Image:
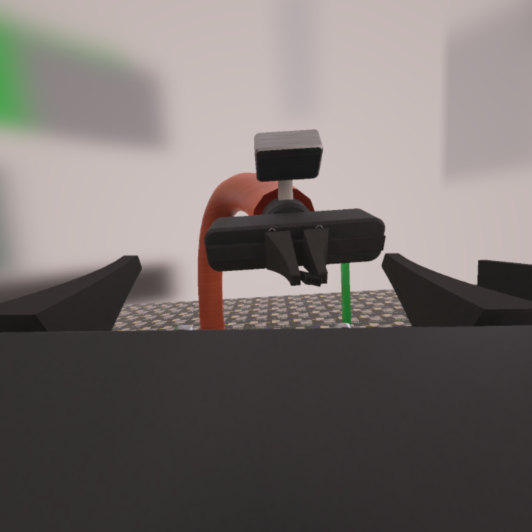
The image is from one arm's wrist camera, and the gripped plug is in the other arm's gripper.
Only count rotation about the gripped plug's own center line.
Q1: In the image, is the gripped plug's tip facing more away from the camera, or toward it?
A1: toward

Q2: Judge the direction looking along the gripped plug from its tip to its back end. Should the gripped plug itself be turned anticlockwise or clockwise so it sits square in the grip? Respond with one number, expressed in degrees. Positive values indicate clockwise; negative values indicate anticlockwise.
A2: -16

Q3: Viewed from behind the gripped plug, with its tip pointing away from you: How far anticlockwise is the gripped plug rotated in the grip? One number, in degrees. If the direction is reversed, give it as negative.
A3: 16

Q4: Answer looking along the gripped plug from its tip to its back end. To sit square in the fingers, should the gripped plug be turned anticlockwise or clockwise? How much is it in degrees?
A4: anticlockwise, 16°
